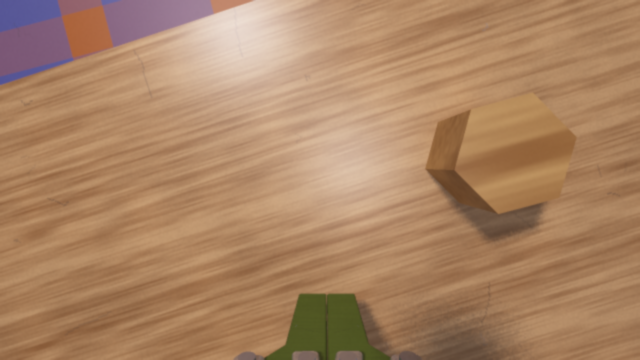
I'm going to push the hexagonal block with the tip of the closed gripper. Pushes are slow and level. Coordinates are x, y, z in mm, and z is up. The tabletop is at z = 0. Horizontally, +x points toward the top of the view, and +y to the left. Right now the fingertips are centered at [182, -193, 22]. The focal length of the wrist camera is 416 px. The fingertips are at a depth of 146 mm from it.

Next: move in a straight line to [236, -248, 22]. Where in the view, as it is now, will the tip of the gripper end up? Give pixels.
[485, 164]

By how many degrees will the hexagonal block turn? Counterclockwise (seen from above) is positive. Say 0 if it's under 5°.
0
